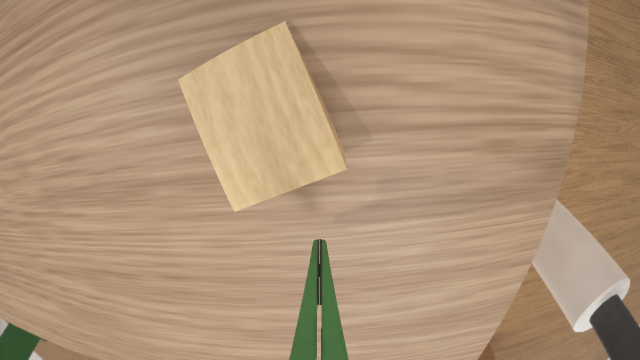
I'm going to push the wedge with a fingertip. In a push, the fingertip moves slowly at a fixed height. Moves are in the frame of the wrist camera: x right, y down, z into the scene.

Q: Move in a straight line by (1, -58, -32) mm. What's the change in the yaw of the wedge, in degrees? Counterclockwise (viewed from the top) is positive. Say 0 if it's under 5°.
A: 34
